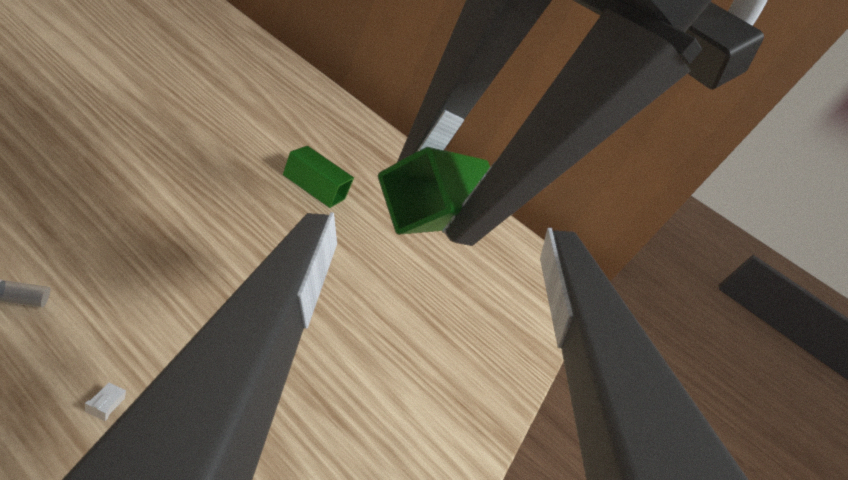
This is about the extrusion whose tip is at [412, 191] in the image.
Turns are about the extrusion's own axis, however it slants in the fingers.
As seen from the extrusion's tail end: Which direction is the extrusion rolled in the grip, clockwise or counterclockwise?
Counterclockwise
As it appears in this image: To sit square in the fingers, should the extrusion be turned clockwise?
No
